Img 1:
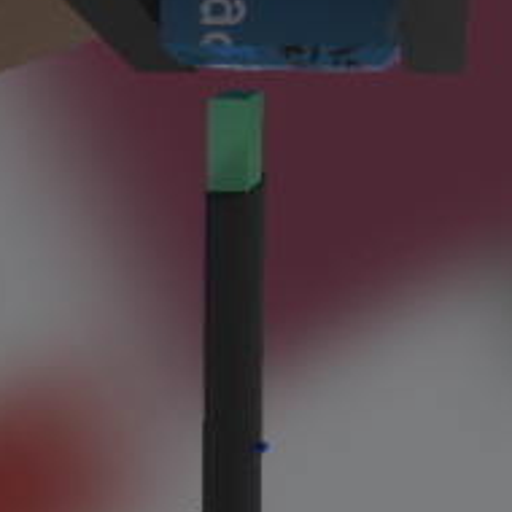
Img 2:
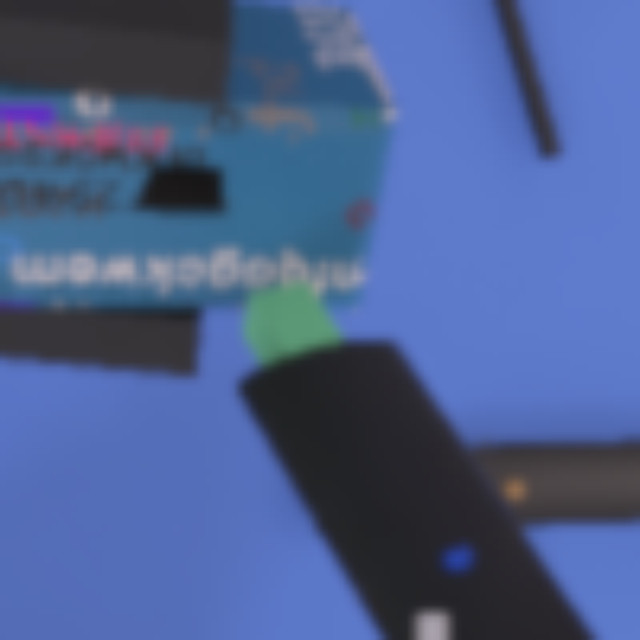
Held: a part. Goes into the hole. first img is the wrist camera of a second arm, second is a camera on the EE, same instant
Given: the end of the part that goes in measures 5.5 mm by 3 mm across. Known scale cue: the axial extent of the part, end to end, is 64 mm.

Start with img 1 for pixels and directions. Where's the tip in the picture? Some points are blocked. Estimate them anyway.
[237, 94]
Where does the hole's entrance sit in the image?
[323, 68]
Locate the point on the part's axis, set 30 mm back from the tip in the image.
[233, 443]
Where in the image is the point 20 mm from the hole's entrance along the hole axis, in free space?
[320, 331]
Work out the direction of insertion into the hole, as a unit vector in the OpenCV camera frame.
[0.01, -1.00, 0.01]
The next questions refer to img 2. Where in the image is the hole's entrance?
[183, 189]
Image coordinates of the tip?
[278, 303]
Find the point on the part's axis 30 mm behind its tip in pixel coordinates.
[456, 587]
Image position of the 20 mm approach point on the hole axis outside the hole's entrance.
[239, 362]
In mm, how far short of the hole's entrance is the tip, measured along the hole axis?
2.1 mm
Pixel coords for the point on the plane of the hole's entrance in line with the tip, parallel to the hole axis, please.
[272, 287]
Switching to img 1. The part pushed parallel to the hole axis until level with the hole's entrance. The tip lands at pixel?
[237, 69]
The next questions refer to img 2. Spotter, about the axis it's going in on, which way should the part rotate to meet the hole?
Clockwise
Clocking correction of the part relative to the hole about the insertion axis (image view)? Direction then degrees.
CW 10 deg
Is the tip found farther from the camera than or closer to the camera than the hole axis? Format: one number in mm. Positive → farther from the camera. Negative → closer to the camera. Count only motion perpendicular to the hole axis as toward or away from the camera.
9.5
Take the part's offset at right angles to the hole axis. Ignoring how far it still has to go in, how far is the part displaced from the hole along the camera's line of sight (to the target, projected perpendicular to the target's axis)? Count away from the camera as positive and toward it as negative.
+9.5 mm
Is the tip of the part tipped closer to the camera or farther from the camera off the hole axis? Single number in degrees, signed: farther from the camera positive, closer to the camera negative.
-5
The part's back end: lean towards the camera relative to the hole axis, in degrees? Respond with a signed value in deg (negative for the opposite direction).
-5
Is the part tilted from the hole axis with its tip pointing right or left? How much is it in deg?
left, 8°
